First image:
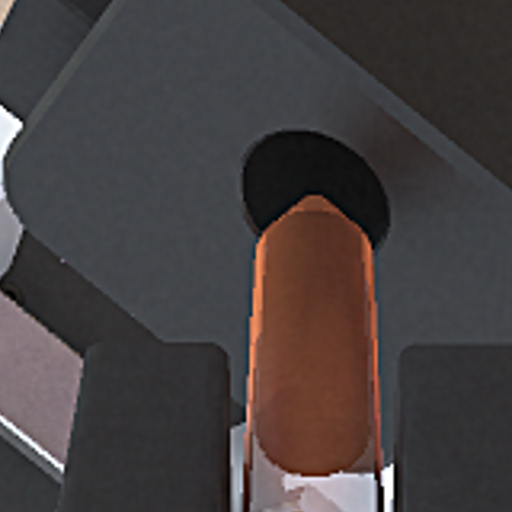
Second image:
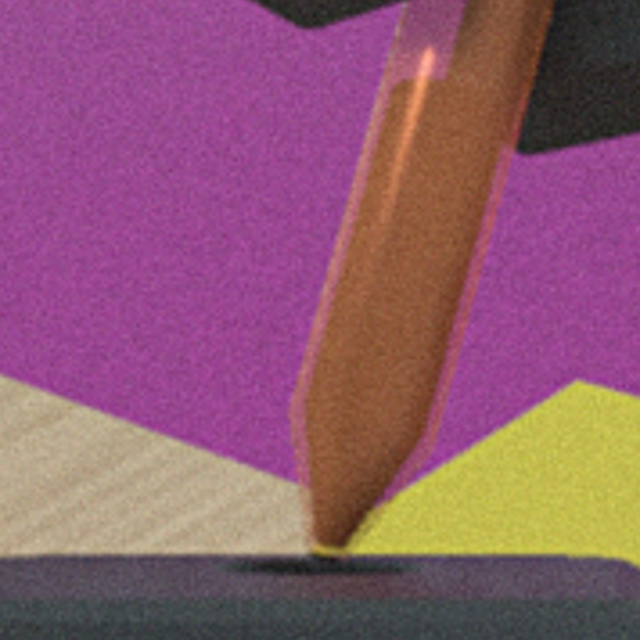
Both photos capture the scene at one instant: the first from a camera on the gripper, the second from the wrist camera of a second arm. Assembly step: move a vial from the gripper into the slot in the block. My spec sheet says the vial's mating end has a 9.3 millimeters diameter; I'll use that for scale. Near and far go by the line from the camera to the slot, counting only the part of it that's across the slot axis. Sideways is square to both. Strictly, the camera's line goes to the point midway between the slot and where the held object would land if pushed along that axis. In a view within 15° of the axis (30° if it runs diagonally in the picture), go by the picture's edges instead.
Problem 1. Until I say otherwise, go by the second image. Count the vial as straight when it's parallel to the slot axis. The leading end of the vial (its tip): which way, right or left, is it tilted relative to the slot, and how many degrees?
Left, 15.1°
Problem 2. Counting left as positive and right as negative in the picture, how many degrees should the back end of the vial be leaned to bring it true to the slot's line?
15.1°
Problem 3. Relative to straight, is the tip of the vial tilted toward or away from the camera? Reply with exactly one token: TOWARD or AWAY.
TOWARD
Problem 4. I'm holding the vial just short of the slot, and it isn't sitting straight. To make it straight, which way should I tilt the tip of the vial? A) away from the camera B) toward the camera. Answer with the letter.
A
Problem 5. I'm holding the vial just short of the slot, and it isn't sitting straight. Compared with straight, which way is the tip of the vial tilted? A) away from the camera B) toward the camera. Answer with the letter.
B
